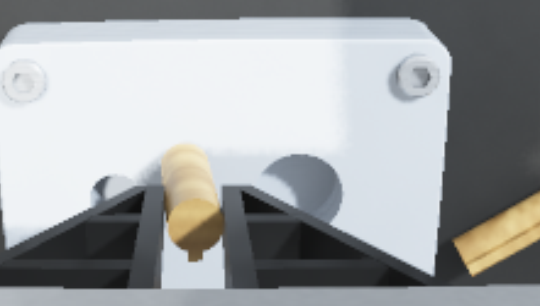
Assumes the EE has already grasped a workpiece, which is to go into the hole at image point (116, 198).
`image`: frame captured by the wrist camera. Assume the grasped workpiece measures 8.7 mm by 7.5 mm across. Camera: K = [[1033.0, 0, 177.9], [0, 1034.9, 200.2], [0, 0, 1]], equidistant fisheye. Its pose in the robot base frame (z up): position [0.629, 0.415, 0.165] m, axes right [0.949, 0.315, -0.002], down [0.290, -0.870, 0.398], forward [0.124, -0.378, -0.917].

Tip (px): (184, 166)
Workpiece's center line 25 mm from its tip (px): (194, 219)
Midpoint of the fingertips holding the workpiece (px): (193, 198)
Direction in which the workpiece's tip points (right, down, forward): [-0.05, -0.31, 0.95]
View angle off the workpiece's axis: 17°
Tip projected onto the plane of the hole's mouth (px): (184, 161)
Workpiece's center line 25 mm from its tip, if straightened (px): (185, 235)
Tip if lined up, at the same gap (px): (115, 203)

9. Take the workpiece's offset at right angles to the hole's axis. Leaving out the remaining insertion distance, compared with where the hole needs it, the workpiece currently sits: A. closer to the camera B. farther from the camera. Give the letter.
A

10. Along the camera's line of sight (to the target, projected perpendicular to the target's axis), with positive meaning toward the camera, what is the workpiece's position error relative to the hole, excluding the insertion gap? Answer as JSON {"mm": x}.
{"mm": 7}

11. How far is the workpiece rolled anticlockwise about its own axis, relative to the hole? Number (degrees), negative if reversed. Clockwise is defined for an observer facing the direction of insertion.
-1

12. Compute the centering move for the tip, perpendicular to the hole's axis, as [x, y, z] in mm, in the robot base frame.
[-8.4, -9.4, 0.0]

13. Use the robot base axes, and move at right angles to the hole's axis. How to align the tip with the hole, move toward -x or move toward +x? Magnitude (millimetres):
-x, 8 mm

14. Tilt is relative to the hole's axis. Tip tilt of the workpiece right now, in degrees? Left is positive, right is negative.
+2°

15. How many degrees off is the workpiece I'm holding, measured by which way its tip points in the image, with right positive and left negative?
-2°

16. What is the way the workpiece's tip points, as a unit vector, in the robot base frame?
[-0.02, -0.10, -0.99]

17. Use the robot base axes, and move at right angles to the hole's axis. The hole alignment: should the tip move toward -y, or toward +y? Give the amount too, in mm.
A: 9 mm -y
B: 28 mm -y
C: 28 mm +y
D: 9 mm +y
A

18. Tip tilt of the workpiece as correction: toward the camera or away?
As correction, the tip should be tilted 5° toward the camera.
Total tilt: 6°
